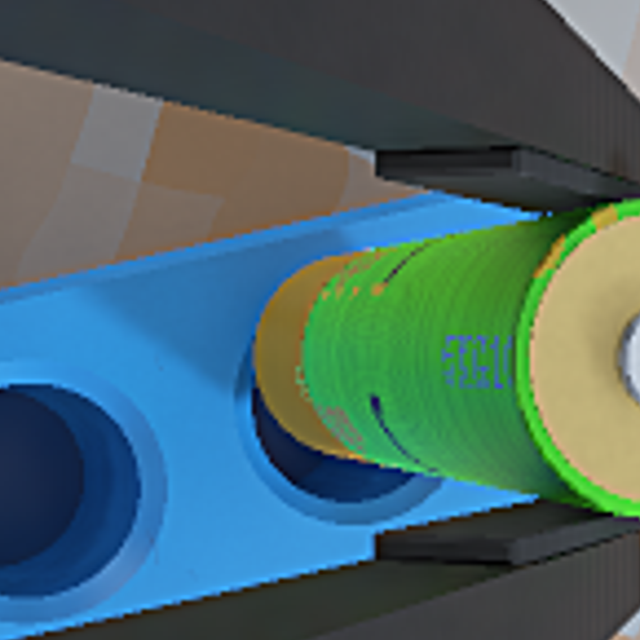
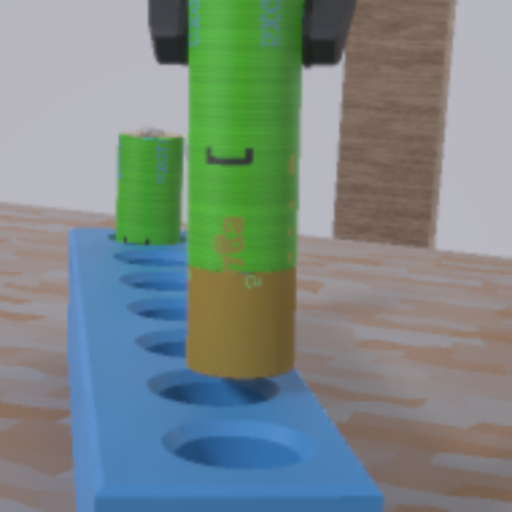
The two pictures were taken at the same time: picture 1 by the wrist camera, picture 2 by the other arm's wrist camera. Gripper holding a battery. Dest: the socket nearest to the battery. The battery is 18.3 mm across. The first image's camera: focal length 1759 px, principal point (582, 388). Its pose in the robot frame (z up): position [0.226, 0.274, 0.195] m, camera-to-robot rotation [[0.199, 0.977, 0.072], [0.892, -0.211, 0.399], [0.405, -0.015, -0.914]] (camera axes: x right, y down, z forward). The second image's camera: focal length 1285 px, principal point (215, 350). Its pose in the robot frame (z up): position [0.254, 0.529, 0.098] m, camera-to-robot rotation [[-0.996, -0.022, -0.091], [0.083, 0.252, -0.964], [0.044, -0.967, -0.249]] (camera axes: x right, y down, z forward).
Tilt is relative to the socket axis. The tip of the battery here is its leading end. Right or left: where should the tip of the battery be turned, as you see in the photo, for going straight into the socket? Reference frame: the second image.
left

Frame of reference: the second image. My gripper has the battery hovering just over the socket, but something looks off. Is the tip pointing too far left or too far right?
Too far right.

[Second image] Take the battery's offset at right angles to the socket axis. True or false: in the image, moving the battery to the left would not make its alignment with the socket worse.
True

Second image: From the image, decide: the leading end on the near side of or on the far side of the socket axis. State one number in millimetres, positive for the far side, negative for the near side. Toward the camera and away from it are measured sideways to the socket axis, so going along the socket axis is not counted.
+1

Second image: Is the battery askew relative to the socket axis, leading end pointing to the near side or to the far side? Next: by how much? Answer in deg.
near side, 1 degree

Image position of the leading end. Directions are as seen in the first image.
(352, 355)

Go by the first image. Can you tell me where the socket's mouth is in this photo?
(356, 402)

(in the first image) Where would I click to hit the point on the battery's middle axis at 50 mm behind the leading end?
(563, 357)

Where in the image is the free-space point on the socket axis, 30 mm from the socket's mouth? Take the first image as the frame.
(468, 400)

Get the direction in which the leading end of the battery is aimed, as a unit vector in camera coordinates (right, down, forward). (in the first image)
[-0.39, -0.02, 0.92]

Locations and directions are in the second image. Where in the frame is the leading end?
(240, 366)

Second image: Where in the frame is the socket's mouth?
(213, 386)

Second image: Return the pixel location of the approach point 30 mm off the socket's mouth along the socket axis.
(221, 211)

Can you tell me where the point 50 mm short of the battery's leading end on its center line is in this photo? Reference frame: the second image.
(245, 65)

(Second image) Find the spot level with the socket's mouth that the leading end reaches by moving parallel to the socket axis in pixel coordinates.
(239, 386)

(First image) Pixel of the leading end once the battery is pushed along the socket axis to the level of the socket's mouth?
(342, 356)
